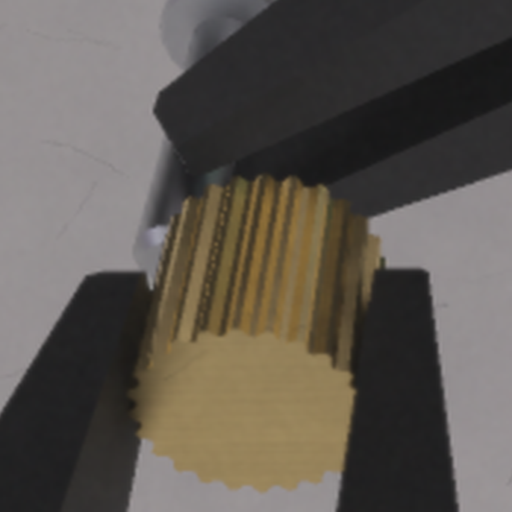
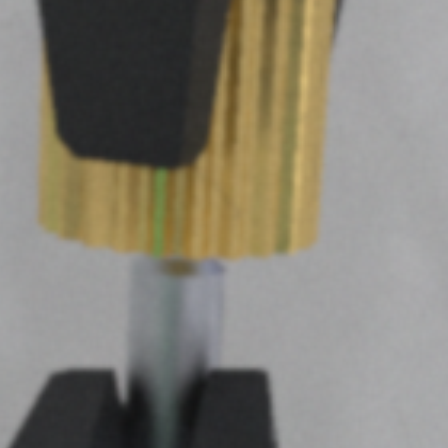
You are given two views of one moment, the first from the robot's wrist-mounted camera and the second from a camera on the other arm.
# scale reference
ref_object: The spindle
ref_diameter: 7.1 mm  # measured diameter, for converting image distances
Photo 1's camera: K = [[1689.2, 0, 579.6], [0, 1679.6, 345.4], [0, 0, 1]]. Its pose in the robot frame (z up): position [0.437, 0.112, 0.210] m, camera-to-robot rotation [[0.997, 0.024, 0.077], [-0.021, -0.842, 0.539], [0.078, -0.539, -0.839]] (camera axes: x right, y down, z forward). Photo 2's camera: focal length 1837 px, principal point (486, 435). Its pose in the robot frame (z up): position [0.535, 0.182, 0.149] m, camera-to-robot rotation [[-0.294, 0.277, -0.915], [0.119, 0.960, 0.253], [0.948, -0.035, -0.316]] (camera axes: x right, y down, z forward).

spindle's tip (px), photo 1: (170, 263)
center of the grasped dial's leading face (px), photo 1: (276, 259)
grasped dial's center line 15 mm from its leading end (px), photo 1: (255, 383)
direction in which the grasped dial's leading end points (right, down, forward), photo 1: [-0.02, -0.70, 0.71]
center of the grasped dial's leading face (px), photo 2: (179, 229)
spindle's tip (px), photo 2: (178, 252)
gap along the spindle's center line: 4.0 mm
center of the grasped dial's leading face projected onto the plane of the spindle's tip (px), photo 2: (176, 285)
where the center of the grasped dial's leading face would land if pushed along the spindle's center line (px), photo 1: (281, 229)
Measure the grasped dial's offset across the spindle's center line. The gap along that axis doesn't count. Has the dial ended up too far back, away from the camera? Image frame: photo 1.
No
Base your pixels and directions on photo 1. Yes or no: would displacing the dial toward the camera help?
No
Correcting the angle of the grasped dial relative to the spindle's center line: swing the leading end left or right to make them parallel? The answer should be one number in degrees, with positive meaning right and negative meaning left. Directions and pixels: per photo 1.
0.6
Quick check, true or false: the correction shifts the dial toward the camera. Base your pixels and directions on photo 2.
False
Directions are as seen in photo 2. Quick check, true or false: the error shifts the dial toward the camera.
True
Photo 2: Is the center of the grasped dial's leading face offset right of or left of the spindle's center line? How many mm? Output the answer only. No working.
0.0 mm
